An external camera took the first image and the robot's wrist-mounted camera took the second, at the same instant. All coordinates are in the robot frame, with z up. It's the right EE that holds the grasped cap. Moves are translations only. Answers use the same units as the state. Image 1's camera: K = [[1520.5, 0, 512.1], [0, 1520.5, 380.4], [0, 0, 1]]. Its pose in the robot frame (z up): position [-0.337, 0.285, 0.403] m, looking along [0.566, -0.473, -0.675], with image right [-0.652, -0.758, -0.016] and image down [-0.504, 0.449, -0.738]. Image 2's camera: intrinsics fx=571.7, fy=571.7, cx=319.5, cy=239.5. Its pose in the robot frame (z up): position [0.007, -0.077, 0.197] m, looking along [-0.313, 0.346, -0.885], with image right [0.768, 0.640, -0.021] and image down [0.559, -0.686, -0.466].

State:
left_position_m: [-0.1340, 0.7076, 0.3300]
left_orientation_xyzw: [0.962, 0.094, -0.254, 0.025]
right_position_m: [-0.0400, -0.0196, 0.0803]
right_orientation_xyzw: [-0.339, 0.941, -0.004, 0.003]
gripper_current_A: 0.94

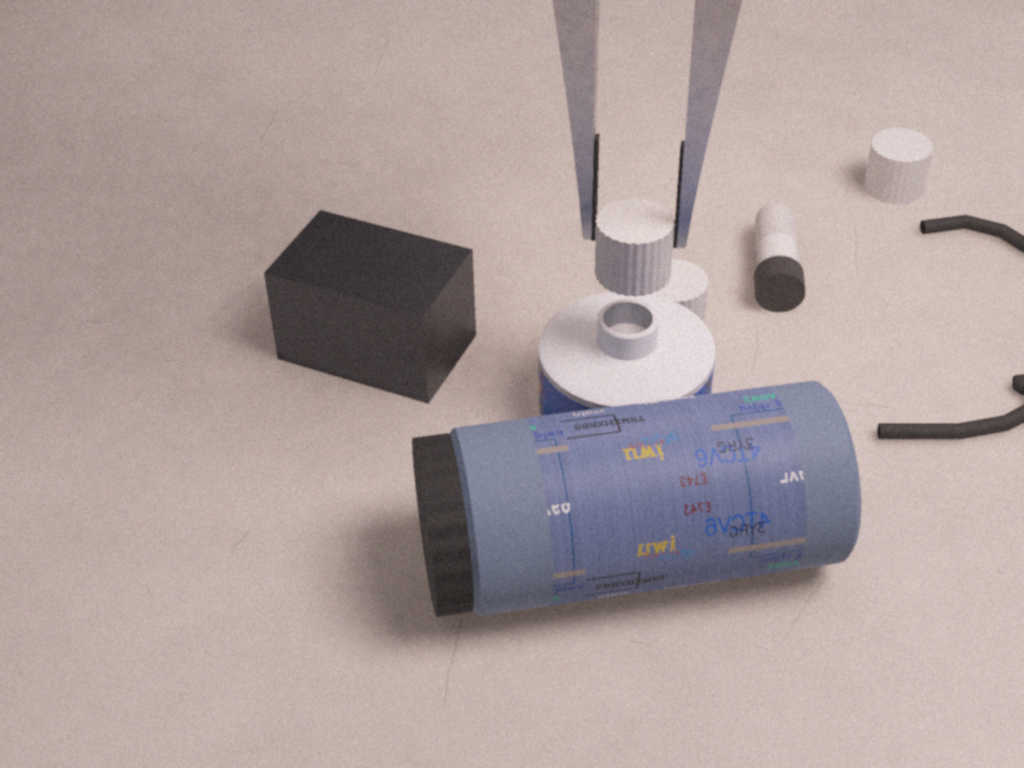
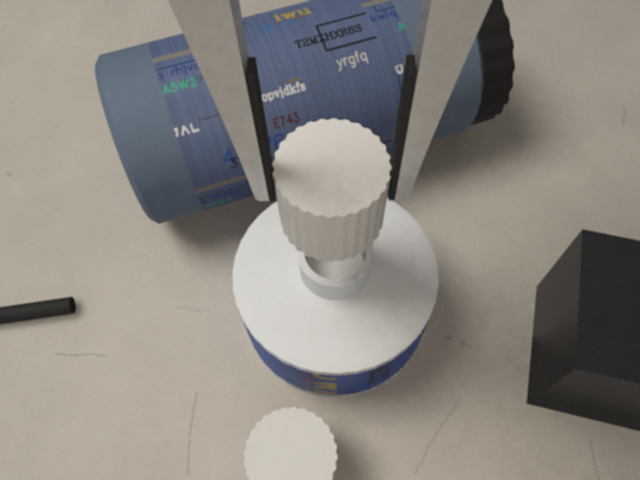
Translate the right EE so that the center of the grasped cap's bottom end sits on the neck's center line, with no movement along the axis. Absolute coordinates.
[-0.0392, -0.0190, 0.0803]

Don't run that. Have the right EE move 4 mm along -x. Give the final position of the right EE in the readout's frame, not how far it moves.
[-0.0440, -0.0196, 0.0803]
